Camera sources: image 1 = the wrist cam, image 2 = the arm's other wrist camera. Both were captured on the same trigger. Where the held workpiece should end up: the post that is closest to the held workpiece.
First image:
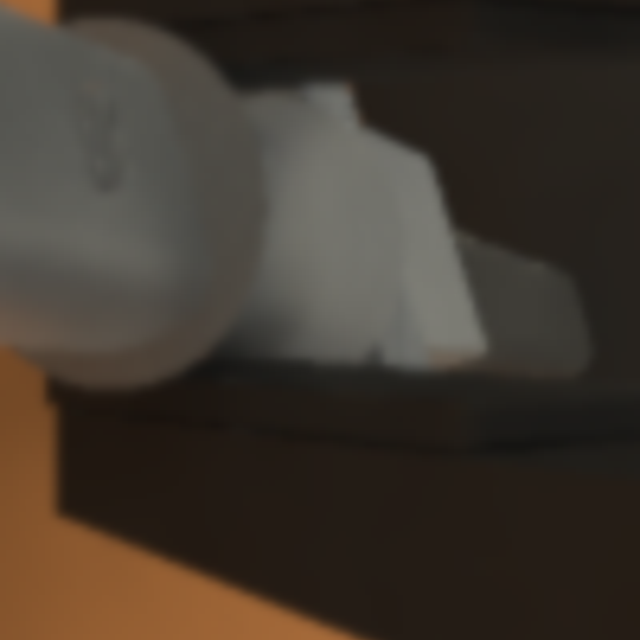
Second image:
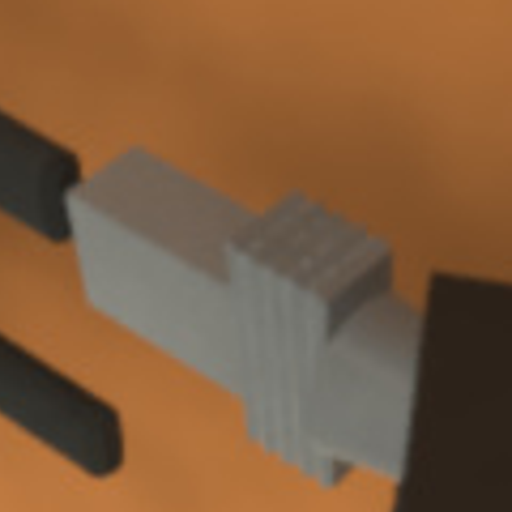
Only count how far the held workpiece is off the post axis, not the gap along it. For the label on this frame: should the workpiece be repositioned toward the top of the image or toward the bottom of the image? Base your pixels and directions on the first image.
Bottom
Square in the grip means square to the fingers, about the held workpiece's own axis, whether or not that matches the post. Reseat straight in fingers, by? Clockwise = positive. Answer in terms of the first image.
+17.8°
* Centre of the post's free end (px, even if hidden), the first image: (432, 296)
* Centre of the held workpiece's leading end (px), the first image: (393, 273)
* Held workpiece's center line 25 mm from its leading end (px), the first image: (307, 252)
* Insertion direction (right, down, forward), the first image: [0.35, 0.08, 0.93]
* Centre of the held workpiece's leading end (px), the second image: (111, 225)
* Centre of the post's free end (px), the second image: (72, 203)
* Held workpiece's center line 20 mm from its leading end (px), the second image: (256, 311)
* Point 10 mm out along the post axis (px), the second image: (143, 246)
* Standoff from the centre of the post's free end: 3 mm
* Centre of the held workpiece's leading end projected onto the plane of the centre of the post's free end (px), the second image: (87, 211)
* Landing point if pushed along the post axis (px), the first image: (403, 276)
